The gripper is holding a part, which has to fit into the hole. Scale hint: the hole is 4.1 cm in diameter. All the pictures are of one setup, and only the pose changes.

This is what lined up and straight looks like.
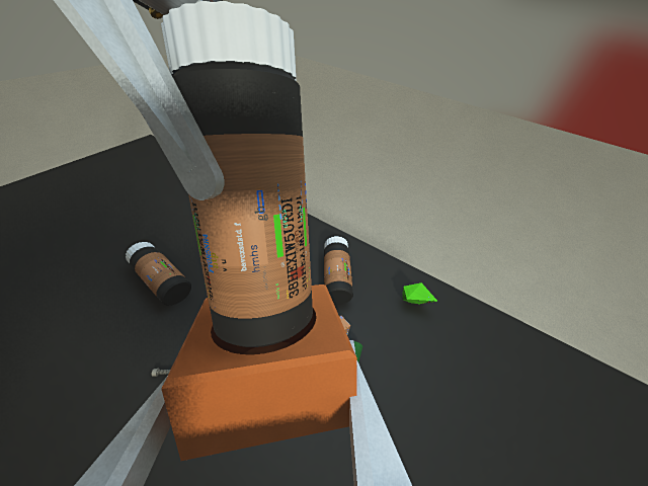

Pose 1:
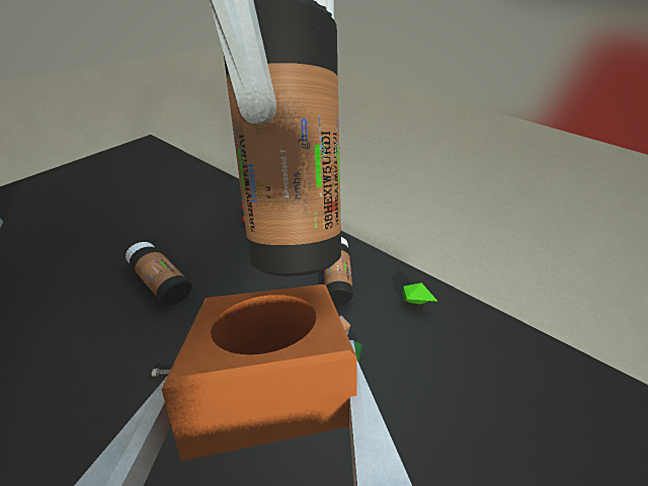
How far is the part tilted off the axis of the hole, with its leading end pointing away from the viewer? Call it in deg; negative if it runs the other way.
0

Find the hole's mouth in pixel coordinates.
(265, 319)

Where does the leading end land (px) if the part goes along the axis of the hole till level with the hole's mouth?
(299, 300)

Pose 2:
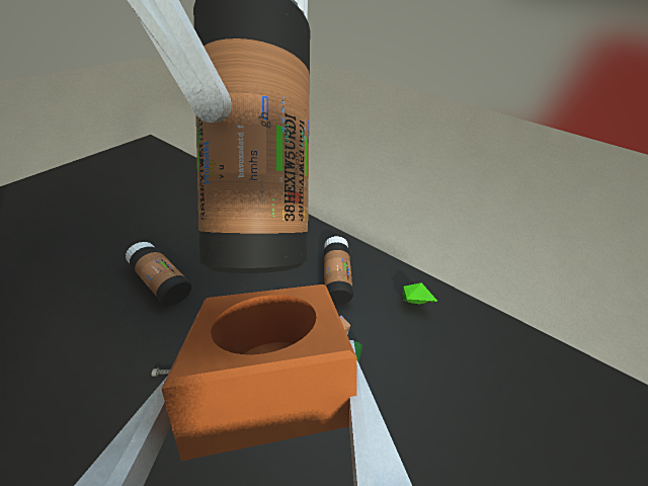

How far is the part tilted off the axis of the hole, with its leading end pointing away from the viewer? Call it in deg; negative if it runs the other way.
-11

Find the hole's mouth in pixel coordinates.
(265, 319)

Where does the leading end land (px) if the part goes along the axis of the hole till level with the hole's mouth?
(262, 319)

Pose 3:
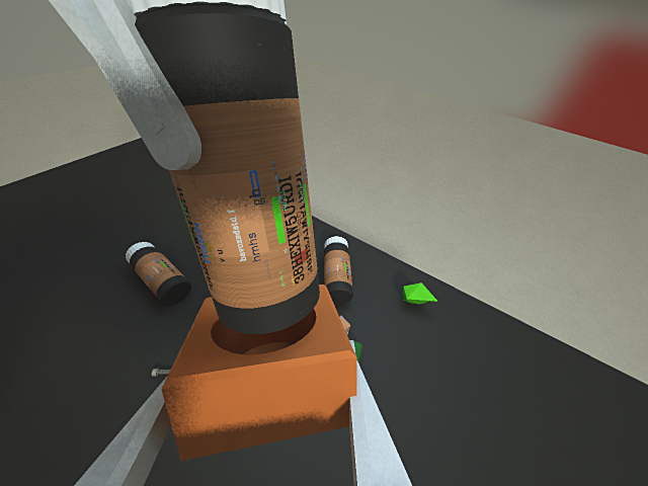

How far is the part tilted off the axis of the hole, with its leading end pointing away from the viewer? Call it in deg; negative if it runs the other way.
+9

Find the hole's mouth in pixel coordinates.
(265, 319)

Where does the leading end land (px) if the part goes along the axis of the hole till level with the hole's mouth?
(272, 321)
